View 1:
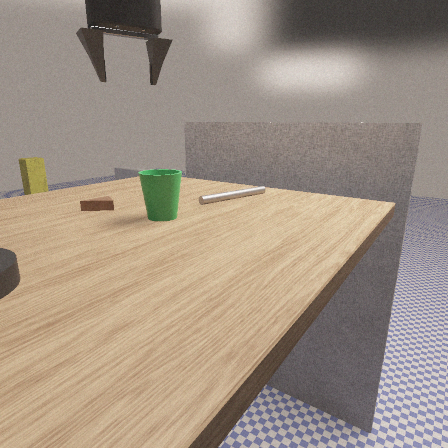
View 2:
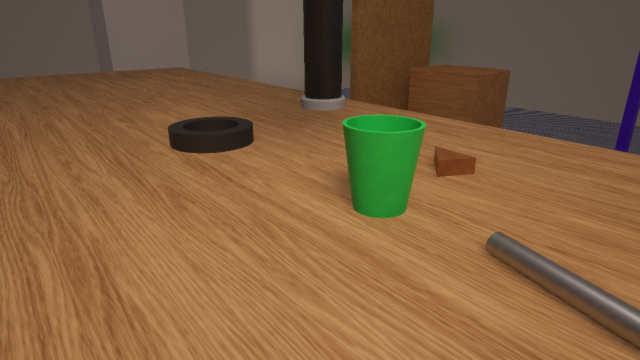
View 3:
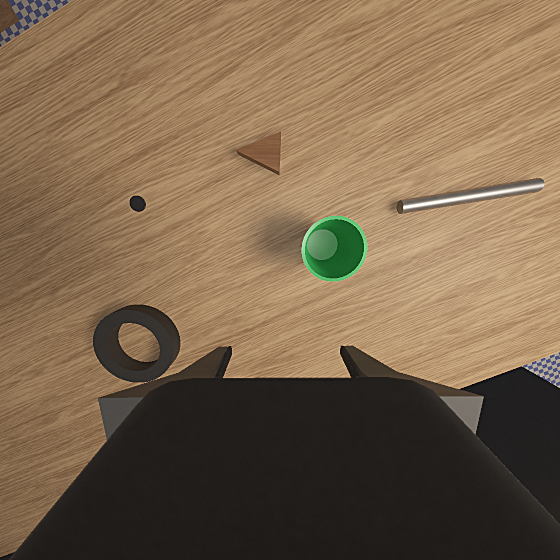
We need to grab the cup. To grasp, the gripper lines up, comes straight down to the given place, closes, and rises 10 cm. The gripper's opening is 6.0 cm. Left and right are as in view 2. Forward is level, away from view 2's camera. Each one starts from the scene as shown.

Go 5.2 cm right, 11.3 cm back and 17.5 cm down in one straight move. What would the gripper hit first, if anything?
The cup

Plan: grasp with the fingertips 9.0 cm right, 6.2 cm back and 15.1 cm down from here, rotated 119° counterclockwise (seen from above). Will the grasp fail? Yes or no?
Yes

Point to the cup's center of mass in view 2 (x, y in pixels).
(381, 168)
